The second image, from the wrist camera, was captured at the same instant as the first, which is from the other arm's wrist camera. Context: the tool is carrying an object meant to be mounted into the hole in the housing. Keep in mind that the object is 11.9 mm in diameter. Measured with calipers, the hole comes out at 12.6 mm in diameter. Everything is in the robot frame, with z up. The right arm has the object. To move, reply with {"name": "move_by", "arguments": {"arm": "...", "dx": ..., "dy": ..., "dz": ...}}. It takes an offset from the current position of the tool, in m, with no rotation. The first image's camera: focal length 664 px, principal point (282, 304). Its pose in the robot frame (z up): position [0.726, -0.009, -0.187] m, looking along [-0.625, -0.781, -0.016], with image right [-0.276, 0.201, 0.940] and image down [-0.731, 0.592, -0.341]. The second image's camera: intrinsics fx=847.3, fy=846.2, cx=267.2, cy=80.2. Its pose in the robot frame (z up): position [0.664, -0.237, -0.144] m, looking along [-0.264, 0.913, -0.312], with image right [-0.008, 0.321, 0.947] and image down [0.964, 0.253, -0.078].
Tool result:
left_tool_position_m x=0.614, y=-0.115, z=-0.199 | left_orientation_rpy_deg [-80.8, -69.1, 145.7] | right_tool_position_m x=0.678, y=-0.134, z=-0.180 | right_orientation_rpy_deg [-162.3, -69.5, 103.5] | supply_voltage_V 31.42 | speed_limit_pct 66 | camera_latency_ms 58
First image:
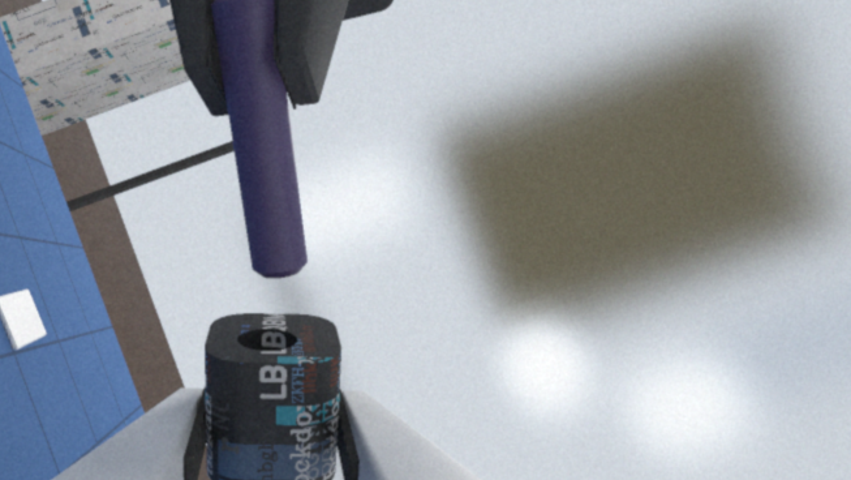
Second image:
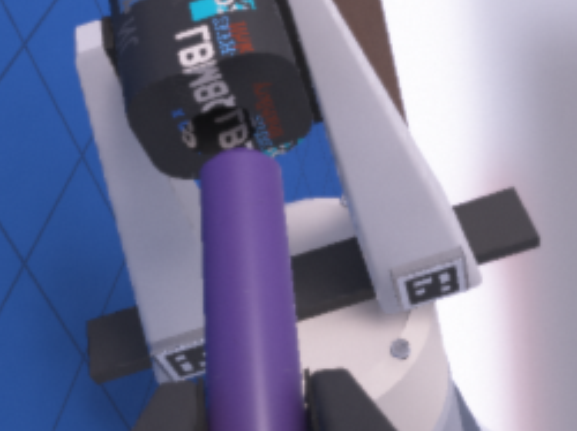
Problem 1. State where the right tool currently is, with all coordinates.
x=0.678, y=-0.134, z=-0.180
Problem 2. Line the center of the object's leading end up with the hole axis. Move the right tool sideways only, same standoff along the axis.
{"name": "move_by", "arguments": {"arm": "right", "dx": 0.003, "dy": 0.006, "dz": -0.003}}
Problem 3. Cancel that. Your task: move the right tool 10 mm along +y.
{"name": "move_by", "arguments": {"arm": "right", "dx": 0.000, "dy": 0.010, "dz": 0.000}}
